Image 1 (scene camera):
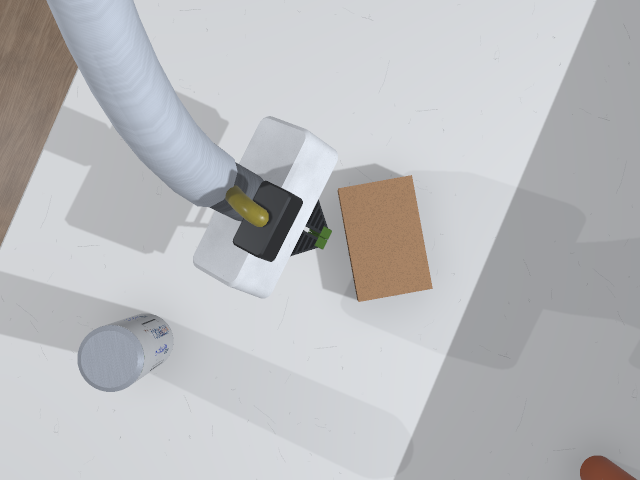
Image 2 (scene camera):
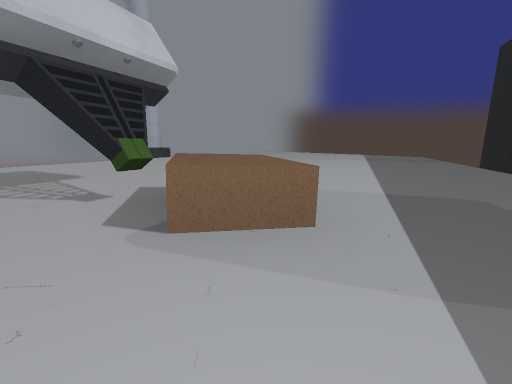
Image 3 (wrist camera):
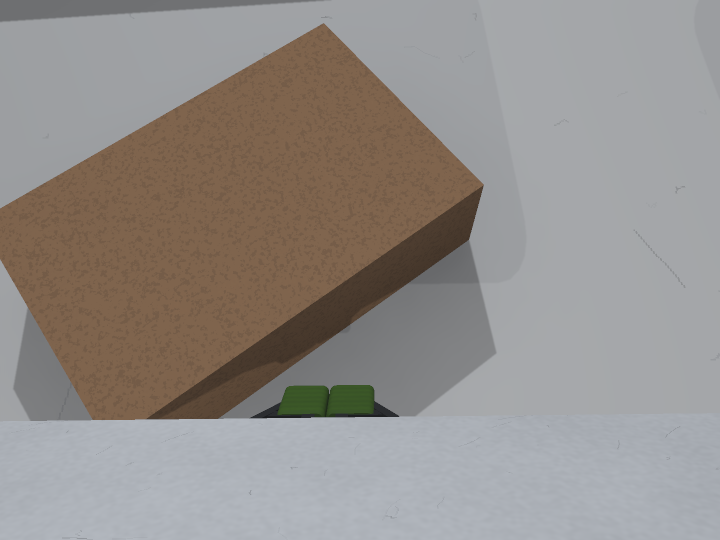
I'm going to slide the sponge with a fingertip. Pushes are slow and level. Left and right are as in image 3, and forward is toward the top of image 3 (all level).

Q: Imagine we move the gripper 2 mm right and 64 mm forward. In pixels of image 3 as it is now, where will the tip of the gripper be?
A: (344, 174)

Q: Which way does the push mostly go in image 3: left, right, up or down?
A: up

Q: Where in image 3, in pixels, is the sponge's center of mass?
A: (242, 231)

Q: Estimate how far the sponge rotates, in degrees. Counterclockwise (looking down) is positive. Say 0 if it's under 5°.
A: 29

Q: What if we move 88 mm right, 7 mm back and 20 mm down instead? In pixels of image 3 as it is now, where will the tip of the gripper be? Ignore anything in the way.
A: (694, 458)

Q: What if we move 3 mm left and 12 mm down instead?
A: (319, 426)
